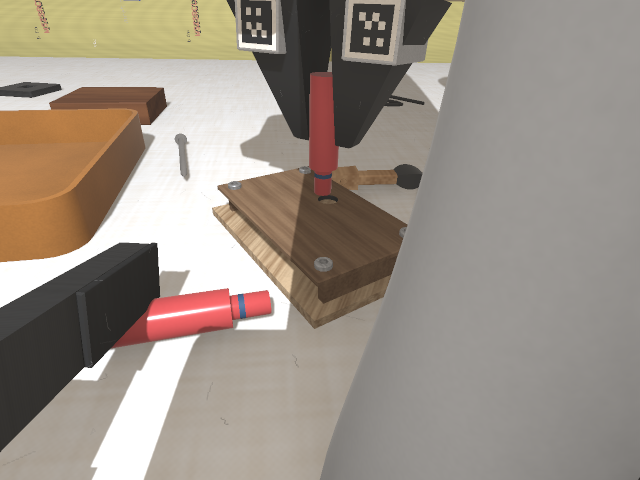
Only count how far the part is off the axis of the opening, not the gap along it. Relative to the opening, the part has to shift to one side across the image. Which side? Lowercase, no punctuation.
right
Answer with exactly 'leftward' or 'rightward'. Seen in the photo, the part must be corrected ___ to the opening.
rightward
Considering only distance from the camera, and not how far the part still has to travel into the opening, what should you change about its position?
Move it closer to the camera
